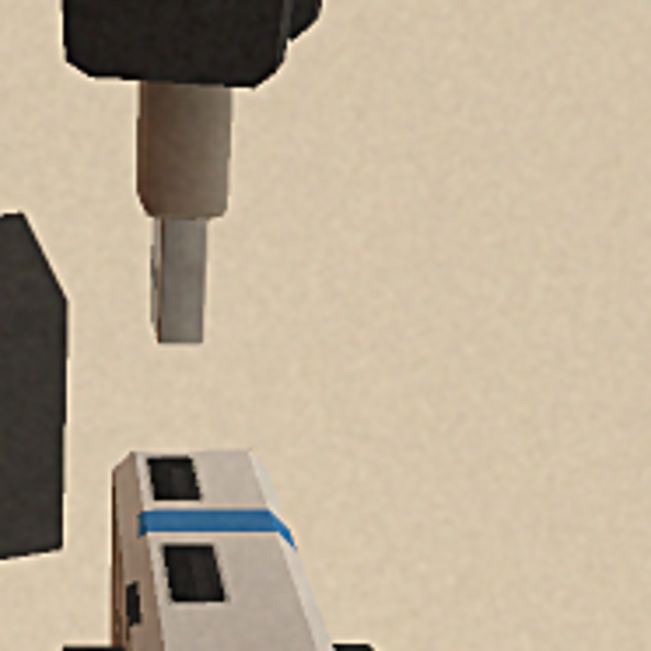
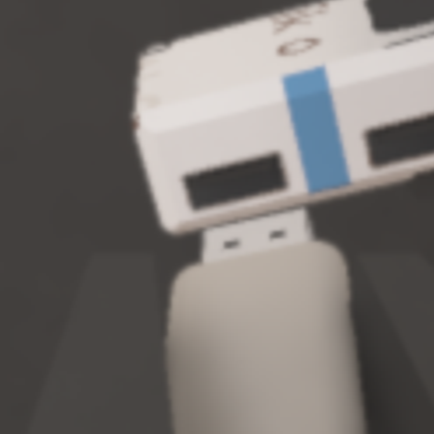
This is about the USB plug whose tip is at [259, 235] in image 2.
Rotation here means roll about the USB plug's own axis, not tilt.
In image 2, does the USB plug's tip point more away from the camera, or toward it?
Away
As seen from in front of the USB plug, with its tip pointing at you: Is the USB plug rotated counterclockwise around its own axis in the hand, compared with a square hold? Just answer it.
No
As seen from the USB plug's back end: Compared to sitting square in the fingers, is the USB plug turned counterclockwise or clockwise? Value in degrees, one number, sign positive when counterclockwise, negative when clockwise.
16
